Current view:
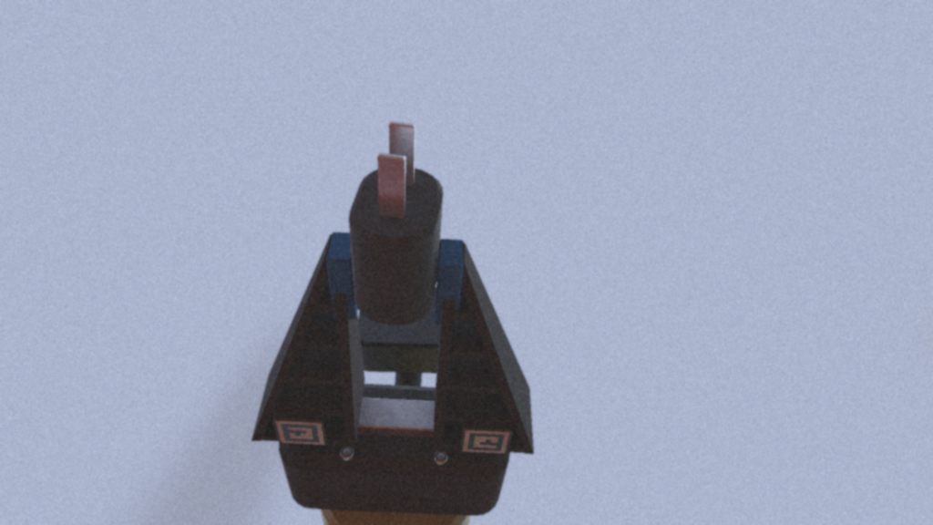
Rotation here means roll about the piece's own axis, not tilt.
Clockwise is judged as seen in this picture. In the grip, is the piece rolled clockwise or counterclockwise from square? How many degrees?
Clockwise, 6 deg
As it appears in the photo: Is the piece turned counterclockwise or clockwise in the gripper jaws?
Clockwise
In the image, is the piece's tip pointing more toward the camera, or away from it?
Toward
